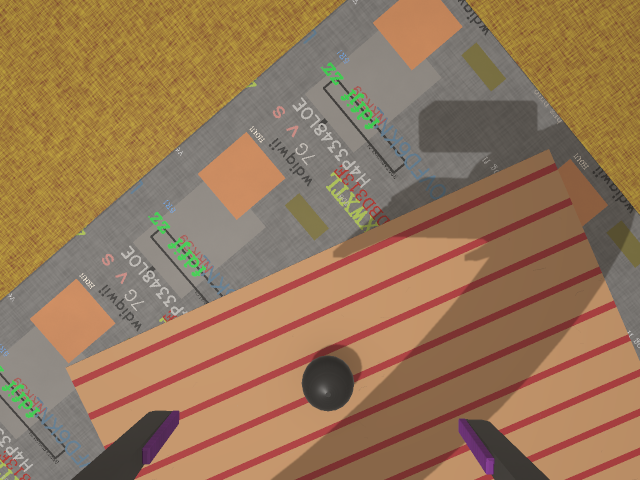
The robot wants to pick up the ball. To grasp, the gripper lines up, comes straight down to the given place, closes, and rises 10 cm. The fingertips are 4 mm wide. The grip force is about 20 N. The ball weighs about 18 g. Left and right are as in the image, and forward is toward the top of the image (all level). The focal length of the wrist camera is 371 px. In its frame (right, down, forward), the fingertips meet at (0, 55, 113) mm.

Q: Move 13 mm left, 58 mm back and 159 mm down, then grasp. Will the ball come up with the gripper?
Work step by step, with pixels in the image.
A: Open fingertips: (246, 382) and (361, 385)
Their height above the table: 19 mm
Way in: clear.
The fingers overlap it by 19 mm from their tips.
Width at the pads: 38 mm
Once gripped, the pads press on it about 5° from head-on.
Weight: about 18 g
Center of mass: (327, 382), 1 mm horizontally from the middle of where it's gripped
The pads can hold that.
Answer: Yes.
